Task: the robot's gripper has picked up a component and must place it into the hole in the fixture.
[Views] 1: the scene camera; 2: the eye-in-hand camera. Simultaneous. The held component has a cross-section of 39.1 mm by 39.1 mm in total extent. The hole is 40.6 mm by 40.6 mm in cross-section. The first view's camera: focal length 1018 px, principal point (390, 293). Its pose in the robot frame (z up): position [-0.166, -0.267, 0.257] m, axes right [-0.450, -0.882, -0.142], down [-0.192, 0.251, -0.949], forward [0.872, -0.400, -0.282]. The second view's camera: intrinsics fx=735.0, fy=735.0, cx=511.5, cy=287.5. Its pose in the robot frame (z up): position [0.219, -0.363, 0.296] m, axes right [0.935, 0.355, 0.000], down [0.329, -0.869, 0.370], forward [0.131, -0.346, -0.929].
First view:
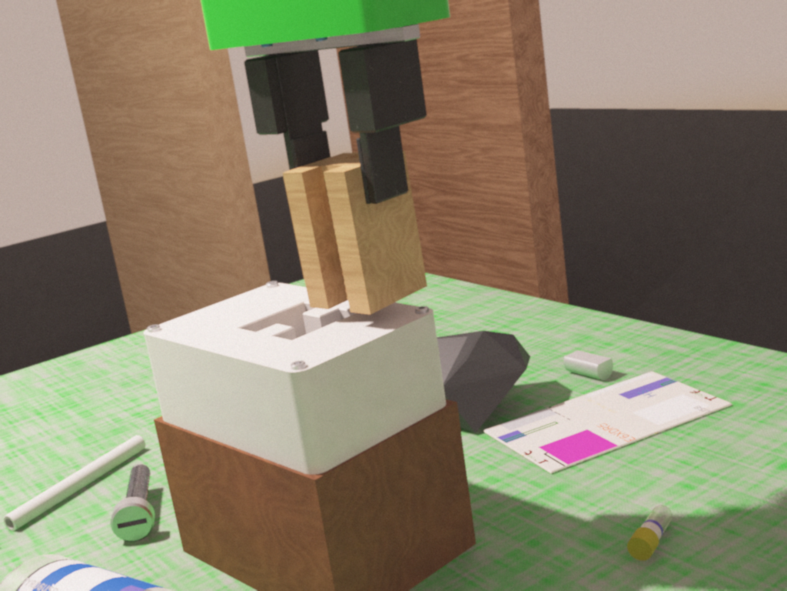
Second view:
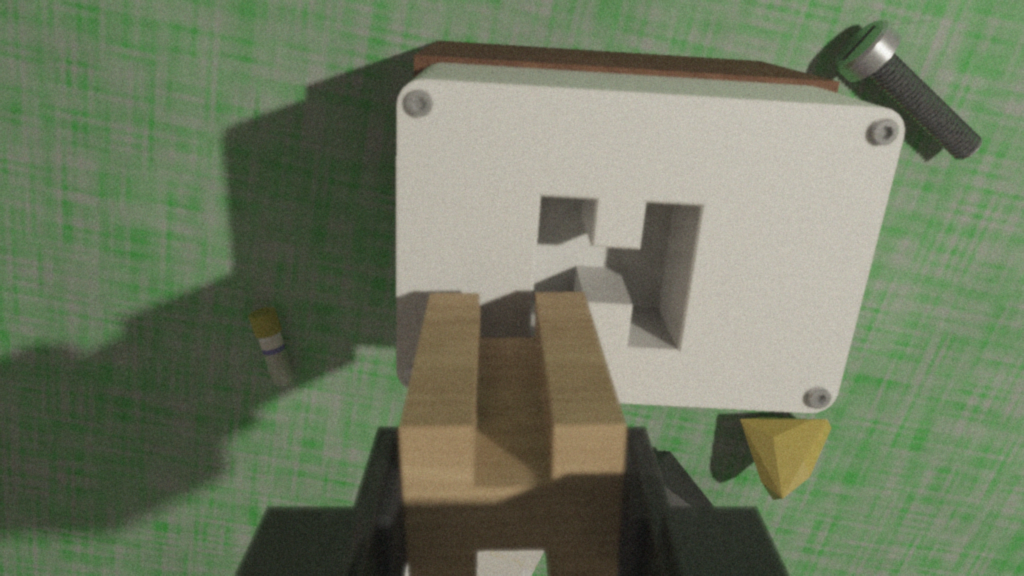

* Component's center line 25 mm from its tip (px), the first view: (359, 245)
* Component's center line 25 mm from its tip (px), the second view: (509, 410)
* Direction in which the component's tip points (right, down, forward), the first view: [0.17, 0.94, 0.28]

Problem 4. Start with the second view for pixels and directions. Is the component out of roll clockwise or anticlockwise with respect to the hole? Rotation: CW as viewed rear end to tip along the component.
Anticlockwise
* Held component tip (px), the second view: (507, 362)

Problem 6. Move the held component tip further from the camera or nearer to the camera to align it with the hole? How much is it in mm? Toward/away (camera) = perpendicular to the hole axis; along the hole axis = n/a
Nearer, 16.7 mm
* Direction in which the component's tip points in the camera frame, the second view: [-0.02, -0.35, 0.94]
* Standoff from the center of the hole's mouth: 7.1 mm

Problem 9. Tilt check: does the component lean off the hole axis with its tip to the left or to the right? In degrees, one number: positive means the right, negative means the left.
-1

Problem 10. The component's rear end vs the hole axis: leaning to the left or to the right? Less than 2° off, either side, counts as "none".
none
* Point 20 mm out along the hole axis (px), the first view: (291, 279)
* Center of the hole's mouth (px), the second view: (612, 276)
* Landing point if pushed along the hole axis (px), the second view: (507, 350)
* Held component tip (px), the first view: (368, 296)
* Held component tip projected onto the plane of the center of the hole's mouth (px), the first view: (370, 311)

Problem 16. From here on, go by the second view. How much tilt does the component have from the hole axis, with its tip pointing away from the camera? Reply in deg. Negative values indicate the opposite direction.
1
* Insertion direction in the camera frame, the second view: [0.00, -0.37, 0.93]
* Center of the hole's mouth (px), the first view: (298, 319)
